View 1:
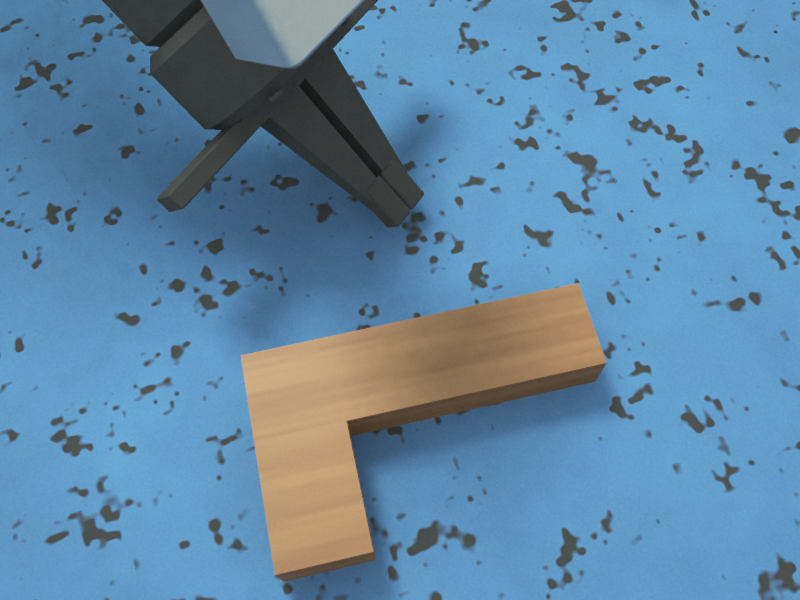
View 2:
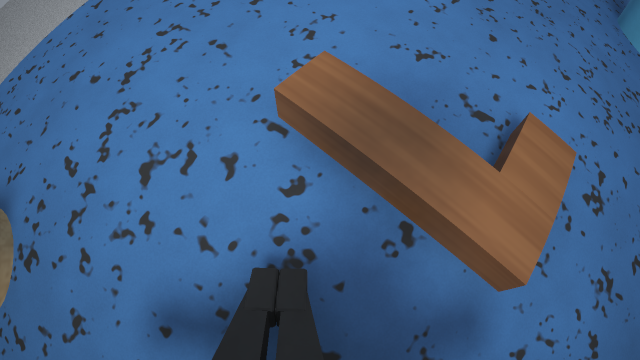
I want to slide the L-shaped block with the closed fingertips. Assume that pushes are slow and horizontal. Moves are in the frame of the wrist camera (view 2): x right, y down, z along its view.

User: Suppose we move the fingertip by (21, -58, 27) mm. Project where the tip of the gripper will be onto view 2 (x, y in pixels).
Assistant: (342, 105)

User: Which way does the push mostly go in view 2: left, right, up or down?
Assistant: up

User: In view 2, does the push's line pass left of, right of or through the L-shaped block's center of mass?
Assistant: Left of it

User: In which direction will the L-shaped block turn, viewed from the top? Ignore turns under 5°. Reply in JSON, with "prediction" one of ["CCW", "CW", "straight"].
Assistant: {"prediction": "CW"}
